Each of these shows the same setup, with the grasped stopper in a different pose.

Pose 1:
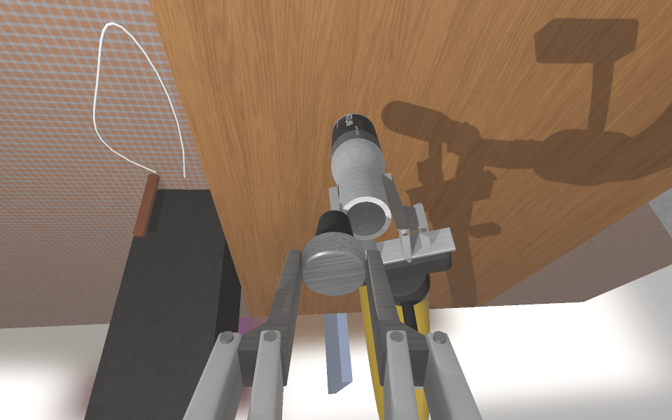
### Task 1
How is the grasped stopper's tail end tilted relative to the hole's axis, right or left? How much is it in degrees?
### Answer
1° left

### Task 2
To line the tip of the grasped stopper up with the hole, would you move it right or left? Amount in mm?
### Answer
19.0 mm right

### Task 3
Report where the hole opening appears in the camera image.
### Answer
[365, 219]

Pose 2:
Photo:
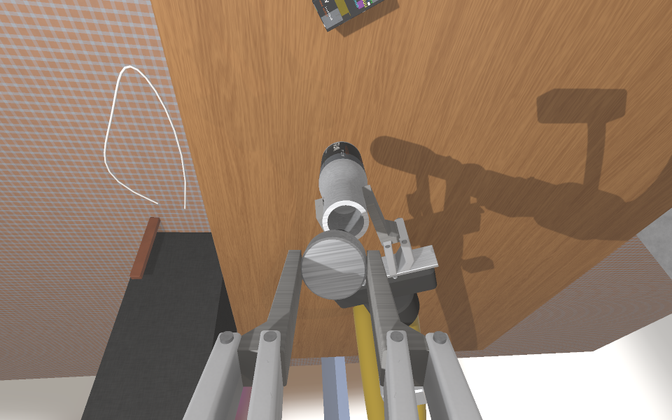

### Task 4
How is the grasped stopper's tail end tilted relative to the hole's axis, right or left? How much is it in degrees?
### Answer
4° left

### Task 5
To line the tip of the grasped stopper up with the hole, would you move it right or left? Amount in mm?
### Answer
4.9 mm right

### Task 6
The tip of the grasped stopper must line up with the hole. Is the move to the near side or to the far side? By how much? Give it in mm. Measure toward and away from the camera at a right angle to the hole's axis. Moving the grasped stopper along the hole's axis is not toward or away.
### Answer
4.5 mm to the near side

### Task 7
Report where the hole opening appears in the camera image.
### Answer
[345, 222]

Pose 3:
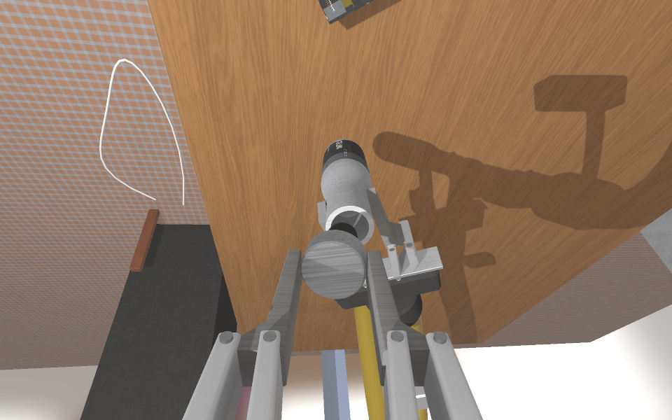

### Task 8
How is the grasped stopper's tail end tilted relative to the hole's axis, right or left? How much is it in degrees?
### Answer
8° left

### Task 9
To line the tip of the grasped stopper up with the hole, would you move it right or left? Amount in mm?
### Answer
5.0 mm right

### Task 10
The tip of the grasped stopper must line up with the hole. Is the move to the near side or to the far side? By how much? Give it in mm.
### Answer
0.4 mm to the far side

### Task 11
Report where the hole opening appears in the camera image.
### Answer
[349, 227]

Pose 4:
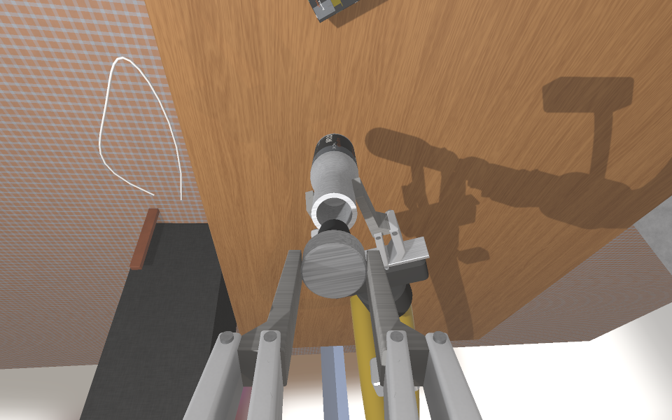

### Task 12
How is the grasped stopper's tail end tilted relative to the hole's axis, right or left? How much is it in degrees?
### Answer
0°

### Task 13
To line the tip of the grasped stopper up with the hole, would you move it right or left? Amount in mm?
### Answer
0.0 mm

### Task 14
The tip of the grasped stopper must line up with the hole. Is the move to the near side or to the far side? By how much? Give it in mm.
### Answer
0.0 mm

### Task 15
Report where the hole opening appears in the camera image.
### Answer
[334, 214]
